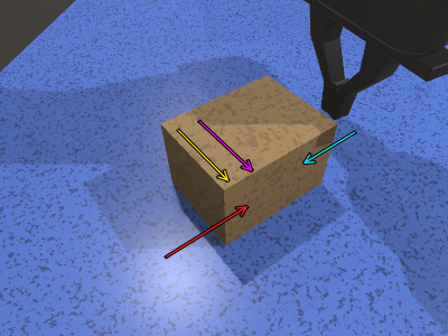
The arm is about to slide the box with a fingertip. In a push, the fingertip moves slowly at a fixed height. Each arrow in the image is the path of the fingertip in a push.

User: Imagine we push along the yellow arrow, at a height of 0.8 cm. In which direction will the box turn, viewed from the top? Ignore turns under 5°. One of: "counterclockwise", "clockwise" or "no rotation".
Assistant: counterclockwise
